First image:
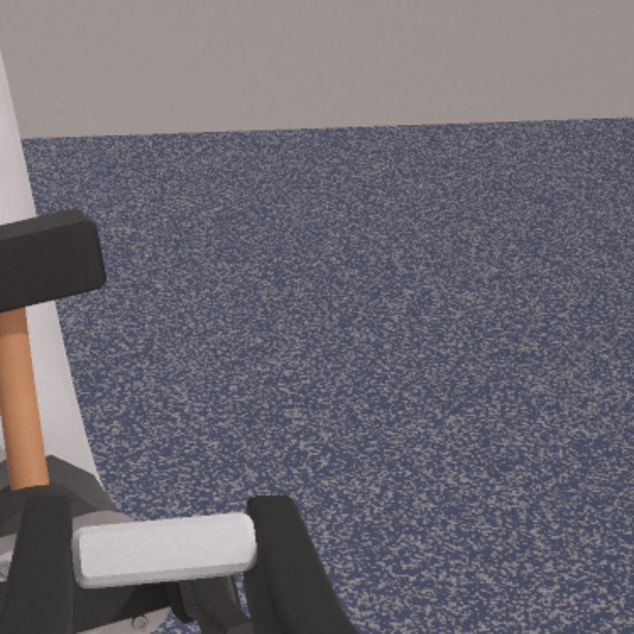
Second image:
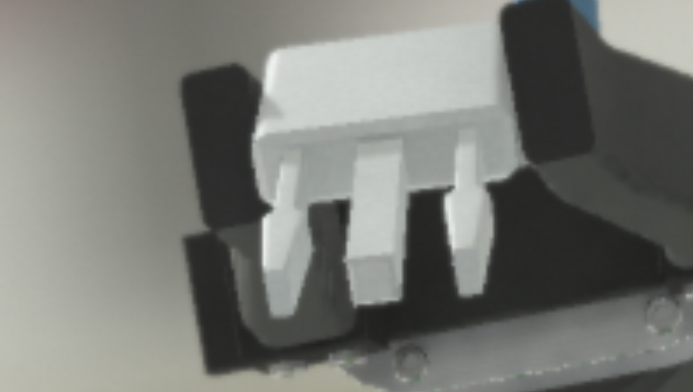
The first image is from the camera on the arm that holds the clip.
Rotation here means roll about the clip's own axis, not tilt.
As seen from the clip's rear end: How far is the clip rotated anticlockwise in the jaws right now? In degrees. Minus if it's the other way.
5.2
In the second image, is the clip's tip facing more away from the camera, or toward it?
Toward
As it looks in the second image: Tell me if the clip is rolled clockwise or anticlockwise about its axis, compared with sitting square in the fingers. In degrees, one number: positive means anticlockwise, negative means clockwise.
-5.2
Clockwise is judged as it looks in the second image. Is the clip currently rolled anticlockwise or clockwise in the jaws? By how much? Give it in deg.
Clockwise, 5.2 deg
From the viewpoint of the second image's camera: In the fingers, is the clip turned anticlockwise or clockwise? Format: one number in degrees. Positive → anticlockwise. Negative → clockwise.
-5.2
